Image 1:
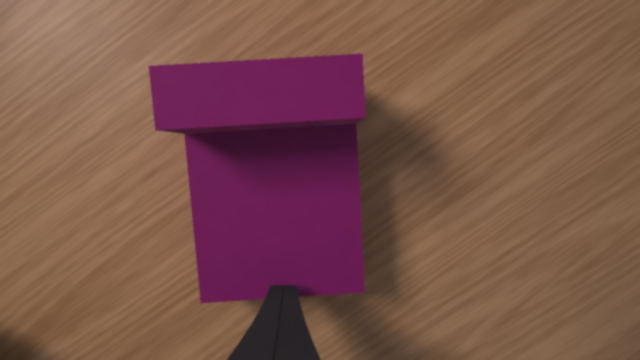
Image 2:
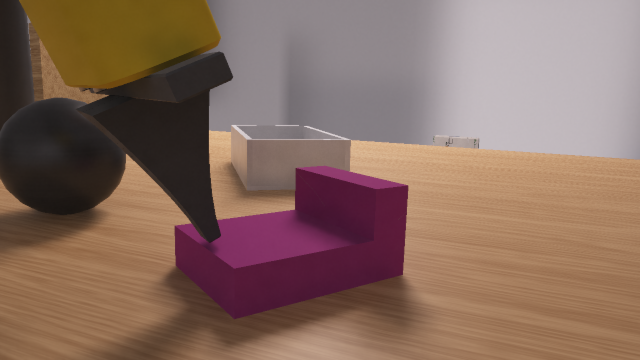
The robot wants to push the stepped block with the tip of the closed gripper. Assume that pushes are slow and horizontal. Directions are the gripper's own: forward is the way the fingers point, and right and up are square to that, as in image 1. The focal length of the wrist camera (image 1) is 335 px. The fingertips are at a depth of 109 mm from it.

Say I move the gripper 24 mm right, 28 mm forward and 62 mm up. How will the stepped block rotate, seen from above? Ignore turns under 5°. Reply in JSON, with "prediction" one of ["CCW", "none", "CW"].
{"prediction": "CCW"}
